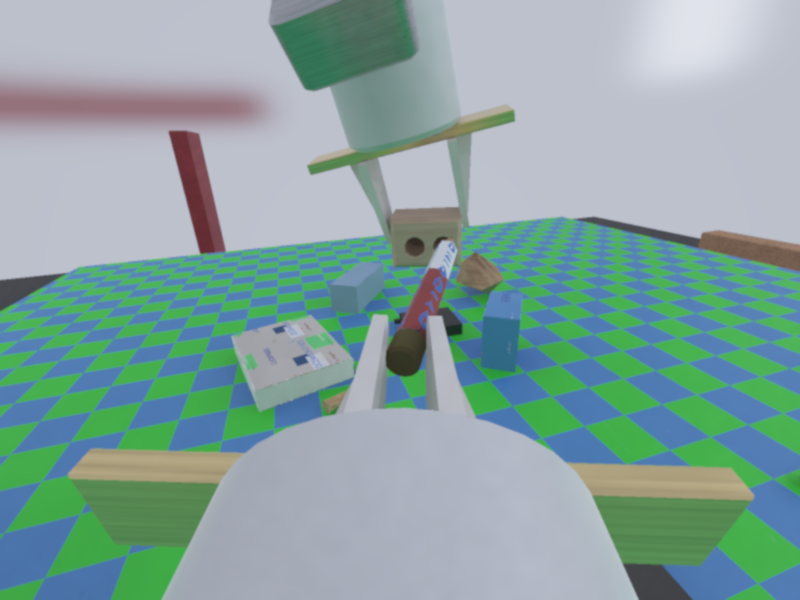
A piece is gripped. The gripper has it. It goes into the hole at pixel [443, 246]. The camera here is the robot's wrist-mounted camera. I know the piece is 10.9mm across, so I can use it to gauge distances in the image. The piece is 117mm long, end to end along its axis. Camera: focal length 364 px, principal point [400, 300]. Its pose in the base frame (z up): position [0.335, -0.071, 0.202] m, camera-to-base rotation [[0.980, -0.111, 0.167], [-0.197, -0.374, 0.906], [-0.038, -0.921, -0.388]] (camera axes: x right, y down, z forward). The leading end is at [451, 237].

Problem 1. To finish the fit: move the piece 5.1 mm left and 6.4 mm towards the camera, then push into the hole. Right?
No. That move goes the wrong way. Swing the piece's rear end 9 degrees right and 2 degrees towards the camera, pivoting on its leading end. Move the piece 5.1 mm left and 6.4 mm away from the camera. Then slide it straight in.

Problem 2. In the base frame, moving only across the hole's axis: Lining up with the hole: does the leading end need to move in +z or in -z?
-z

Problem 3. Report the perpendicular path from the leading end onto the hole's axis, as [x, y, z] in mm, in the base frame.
[-4.4, 1.6, -6.8]

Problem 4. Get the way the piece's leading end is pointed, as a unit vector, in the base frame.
[0.43, 0.90, 0.08]

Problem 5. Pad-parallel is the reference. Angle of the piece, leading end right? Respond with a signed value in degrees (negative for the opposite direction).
12

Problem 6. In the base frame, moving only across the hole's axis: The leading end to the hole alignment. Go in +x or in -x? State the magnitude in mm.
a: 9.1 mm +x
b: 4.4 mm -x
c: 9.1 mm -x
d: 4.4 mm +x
b

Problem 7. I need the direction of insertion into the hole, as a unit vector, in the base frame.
[0.29, 0.96, 0.03]
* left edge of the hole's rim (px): [432, 247]
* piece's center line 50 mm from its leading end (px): [437, 272]
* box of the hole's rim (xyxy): [433, 236, 453, 256]
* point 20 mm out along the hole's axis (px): [443, 257]
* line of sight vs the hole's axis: 17 degrees
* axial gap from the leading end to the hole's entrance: 5.3 mm
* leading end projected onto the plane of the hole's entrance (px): [451, 235]
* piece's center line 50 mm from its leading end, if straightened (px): [454, 267]
